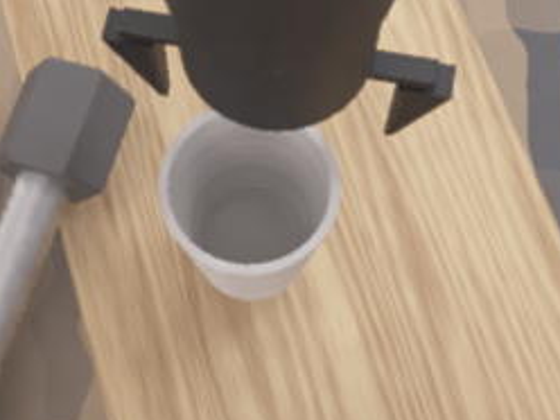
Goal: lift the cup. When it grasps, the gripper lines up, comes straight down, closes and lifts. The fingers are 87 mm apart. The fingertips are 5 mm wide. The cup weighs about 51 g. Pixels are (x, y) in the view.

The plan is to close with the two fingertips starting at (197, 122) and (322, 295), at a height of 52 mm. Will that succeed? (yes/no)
yes
